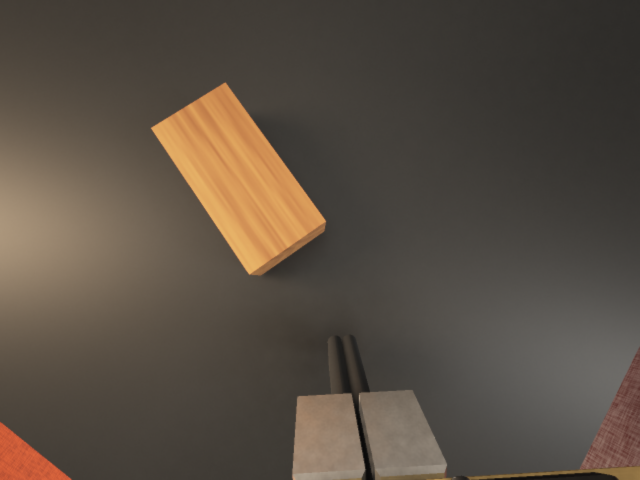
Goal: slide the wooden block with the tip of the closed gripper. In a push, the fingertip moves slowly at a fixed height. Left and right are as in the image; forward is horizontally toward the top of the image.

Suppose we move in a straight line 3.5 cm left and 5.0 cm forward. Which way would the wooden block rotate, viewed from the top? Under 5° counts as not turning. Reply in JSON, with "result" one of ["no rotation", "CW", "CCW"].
{"result": "no rotation"}
